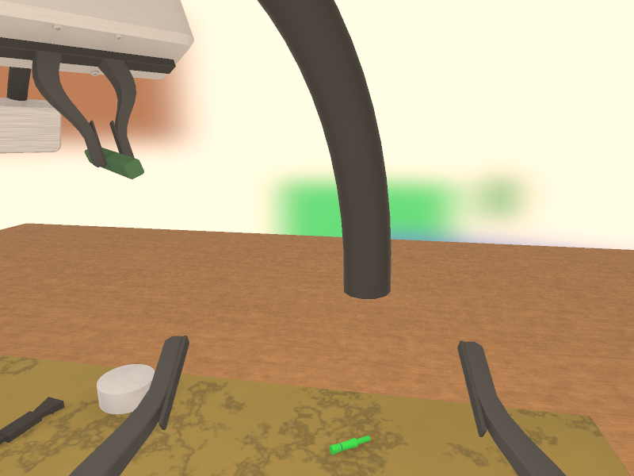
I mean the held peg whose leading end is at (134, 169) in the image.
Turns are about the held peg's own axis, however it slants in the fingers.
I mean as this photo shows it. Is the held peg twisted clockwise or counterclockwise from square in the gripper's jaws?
Counterclockwise
